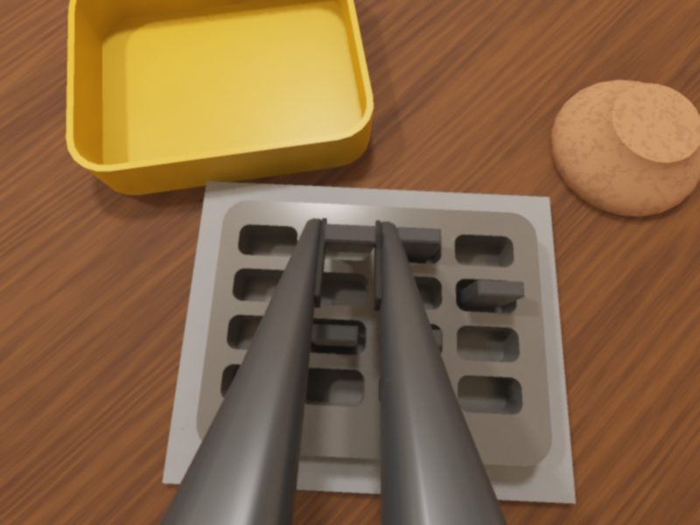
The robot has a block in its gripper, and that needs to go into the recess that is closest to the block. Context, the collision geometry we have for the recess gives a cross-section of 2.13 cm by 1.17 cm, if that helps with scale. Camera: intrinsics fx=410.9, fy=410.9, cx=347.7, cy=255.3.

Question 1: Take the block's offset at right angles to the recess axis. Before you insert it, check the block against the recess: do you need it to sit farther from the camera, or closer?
Farther
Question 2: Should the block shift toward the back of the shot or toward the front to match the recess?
Toward the back
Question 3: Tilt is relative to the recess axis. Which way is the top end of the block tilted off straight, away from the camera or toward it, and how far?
Toward the camera, 10 degrees
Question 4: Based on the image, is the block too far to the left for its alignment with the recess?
No
